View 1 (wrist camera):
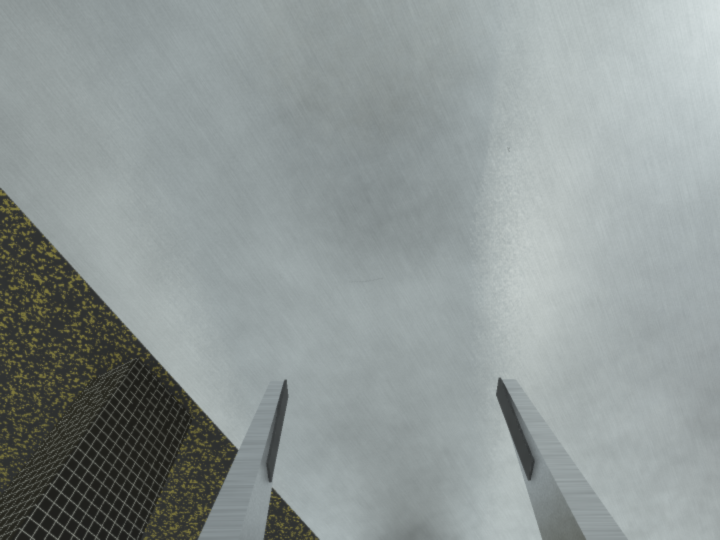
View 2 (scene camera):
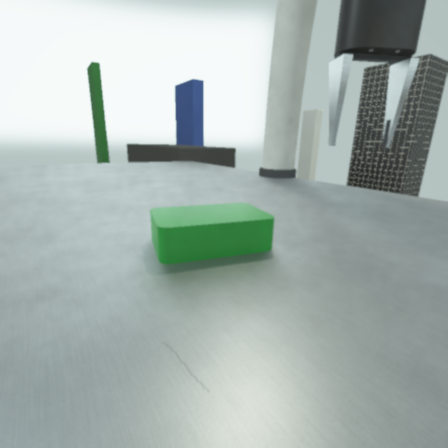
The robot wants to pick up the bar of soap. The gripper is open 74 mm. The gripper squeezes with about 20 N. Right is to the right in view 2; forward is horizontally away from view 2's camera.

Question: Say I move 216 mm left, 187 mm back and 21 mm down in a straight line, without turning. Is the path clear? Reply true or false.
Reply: true
